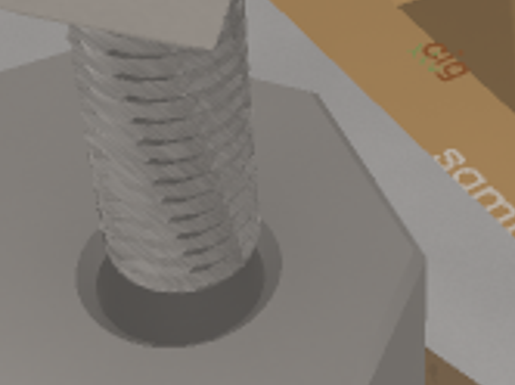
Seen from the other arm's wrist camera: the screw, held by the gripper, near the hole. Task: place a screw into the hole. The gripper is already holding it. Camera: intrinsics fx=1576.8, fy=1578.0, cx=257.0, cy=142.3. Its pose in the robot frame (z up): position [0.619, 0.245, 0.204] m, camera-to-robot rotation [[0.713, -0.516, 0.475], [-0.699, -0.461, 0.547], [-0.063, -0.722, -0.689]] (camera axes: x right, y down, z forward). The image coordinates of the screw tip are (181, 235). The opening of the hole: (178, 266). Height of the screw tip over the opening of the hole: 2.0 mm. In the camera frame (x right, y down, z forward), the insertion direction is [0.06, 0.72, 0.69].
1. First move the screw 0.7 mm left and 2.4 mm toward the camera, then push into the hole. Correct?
Not yet. Swing the screw's top 3° away from the camera, pivoting on its tip. Then make that move, and guide it straight in.

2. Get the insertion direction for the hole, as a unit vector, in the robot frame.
[0.00, 0.00, -1.00]

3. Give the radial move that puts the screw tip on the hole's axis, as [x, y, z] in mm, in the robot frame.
[-2.0, -1.5, 0.0]

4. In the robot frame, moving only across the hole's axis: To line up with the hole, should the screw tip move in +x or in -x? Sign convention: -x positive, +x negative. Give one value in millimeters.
2.0

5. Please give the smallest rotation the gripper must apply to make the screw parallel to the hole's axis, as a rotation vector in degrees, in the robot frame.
[-3, 1, 0]

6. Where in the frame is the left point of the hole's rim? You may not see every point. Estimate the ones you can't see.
(93, 279)

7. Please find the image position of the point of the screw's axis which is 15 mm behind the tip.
(169, 130)

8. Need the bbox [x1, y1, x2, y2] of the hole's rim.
[93, 205, 263, 333]

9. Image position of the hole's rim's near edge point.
(187, 332)

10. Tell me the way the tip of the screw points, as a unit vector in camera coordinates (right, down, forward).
[0.04, 0.69, 0.72]

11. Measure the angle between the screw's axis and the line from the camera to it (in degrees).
41

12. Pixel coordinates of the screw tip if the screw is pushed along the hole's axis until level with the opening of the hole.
(183, 248)
